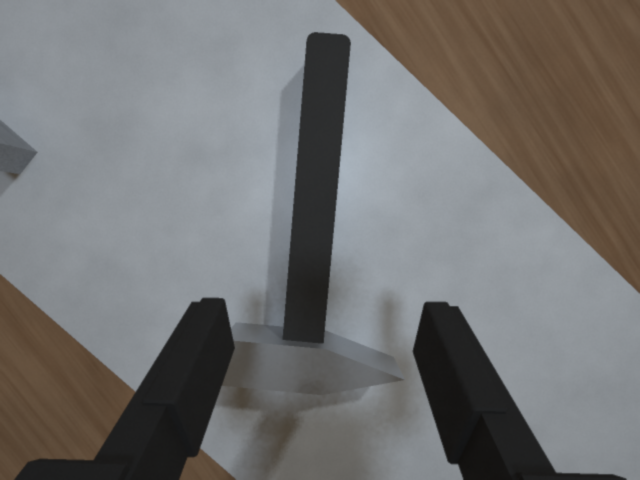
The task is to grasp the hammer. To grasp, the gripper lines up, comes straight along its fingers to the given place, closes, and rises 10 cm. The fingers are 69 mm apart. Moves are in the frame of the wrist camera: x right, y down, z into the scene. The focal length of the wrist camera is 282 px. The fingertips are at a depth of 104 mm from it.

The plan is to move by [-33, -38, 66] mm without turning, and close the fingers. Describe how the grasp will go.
A finger hits the hammer on the way in.

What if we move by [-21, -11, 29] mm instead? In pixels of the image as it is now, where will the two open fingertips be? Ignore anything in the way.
[206, 282] and [352, 285]

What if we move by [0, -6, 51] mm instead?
[259, 286] and [385, 288]
